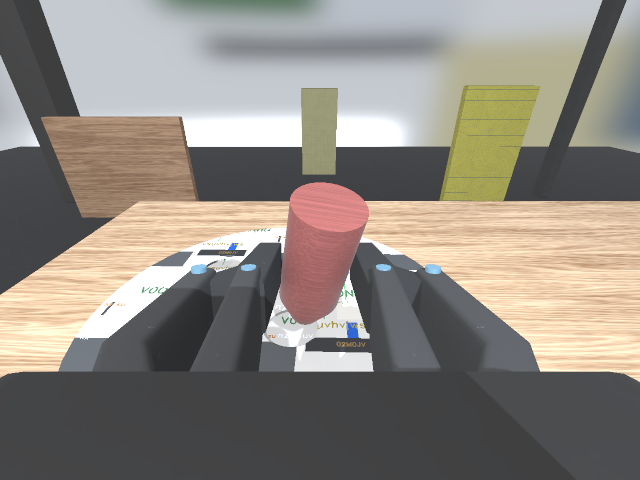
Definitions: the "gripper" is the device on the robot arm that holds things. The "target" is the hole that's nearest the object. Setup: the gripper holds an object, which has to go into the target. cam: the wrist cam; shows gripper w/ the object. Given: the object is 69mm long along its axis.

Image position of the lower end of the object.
(304, 312)
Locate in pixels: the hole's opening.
(292, 324)
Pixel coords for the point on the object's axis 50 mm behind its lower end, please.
(320, 243)
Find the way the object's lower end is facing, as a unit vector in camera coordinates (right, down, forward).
[-0.16, 0.72, 0.68]
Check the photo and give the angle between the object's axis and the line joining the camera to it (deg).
33°
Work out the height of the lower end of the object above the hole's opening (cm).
1.53 cm
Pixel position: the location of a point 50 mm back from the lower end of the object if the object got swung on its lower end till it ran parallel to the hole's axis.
(302, 224)
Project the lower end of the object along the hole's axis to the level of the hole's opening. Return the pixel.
(305, 333)
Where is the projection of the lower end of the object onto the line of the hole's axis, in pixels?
(290, 302)
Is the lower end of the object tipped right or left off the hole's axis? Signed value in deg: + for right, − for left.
-8
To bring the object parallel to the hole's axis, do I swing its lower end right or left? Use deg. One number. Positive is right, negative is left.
+8
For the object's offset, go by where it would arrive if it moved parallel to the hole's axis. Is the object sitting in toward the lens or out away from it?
in
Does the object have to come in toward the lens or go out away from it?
out
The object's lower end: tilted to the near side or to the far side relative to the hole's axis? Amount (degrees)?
Far side, 16°
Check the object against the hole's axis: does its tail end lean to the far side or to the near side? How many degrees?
Near side, 16°
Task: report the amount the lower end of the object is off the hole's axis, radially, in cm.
1.06 cm
